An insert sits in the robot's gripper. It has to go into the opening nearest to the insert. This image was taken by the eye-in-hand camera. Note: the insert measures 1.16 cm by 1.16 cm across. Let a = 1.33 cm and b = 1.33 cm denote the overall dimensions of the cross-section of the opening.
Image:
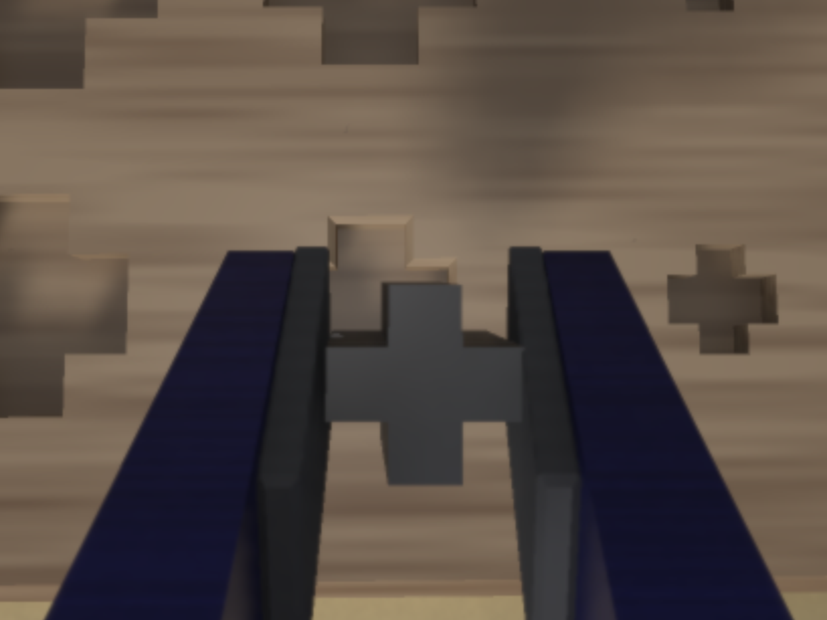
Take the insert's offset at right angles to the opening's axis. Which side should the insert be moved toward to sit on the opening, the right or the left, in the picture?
left
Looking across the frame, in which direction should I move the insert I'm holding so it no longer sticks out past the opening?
To the left.
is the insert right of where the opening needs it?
yes
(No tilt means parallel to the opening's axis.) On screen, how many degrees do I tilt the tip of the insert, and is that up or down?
3.7°, down
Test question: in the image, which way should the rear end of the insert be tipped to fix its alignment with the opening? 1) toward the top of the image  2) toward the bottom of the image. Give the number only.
1
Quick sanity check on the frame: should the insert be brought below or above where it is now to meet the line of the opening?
Above
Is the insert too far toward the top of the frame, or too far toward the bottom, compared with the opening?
Too far toward the bottom
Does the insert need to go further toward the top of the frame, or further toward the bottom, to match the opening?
Further toward the top
